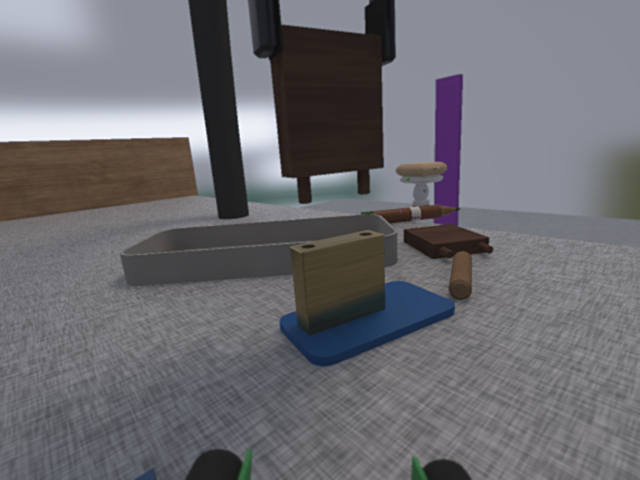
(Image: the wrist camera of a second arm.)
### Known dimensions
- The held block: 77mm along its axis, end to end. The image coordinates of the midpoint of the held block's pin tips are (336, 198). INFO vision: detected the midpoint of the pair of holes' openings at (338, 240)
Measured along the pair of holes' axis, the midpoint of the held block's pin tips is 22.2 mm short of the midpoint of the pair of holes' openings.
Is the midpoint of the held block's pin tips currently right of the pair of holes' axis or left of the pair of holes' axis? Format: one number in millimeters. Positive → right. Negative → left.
0.1
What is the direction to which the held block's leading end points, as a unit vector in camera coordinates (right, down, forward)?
[0.07, 0.96, 0.26]
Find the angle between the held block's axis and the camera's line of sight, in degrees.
82°
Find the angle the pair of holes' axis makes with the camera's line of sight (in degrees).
75°
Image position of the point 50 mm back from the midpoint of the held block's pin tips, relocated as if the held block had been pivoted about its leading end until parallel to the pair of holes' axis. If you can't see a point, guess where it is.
(330, 96)
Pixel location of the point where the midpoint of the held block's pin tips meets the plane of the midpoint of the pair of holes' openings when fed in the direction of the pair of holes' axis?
(338, 238)
